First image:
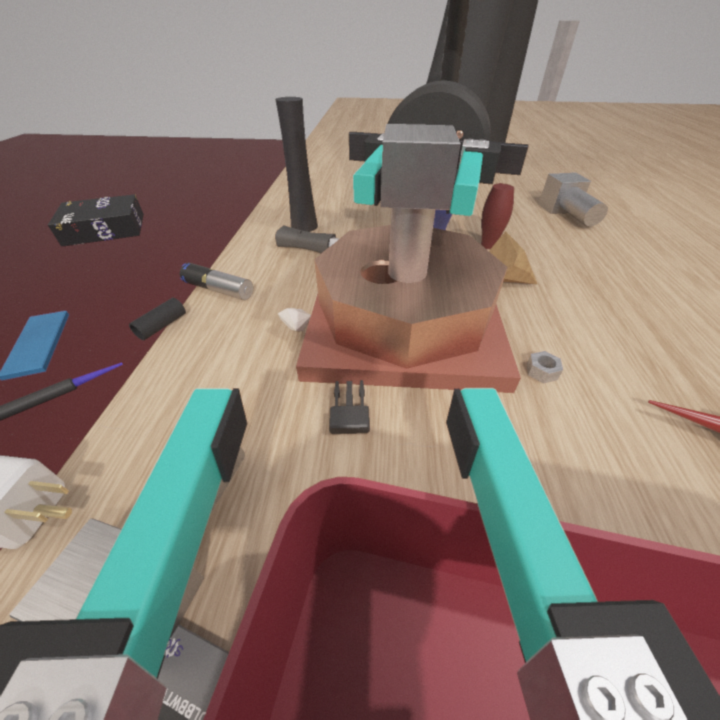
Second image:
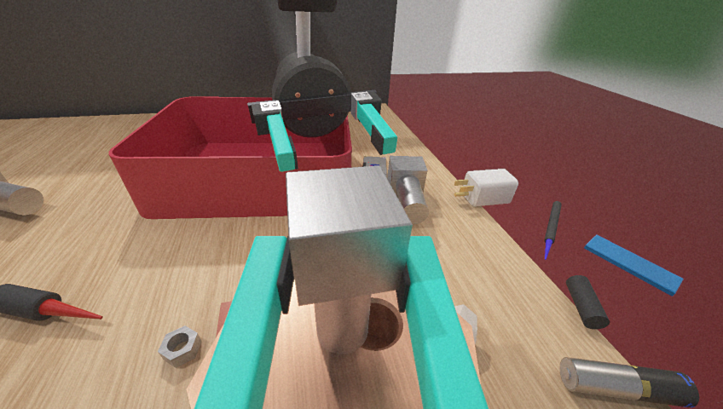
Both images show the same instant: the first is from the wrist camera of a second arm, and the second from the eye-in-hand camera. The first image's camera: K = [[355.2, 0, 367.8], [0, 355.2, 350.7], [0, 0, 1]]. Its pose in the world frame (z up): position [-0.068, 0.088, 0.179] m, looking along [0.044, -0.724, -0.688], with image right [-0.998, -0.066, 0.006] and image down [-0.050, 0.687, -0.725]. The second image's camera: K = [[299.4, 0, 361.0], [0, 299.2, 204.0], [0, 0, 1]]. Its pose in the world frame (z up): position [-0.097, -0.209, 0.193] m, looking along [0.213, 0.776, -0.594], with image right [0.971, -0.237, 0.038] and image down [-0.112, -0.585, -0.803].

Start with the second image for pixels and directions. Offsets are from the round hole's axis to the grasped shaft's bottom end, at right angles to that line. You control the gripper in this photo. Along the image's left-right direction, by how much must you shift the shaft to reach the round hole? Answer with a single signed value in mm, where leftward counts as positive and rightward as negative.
-16.1 mm
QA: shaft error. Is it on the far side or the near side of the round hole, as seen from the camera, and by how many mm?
Near side, 5.0 mm
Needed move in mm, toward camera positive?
-5.0 mm
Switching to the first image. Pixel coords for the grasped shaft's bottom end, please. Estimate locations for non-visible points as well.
(407, 272)
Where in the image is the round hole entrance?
(382, 271)
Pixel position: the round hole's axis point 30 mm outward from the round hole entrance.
(384, 229)
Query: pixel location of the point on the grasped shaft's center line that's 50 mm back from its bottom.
(414, 197)
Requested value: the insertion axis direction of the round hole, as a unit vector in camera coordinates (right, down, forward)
[-0.01, 0.73, 0.69]
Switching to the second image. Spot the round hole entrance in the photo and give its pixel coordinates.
(374, 322)
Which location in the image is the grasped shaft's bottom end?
(342, 329)
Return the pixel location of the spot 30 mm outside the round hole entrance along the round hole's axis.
(378, 285)
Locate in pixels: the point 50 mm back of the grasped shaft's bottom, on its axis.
(342, 261)
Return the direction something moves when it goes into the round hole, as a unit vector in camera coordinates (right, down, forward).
[-0.04, 0.80, 0.59]
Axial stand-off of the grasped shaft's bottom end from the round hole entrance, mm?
0.2 mm
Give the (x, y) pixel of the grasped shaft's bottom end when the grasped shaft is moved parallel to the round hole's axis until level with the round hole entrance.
(342, 329)
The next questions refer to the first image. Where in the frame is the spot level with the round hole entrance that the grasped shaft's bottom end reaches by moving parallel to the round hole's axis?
(407, 272)
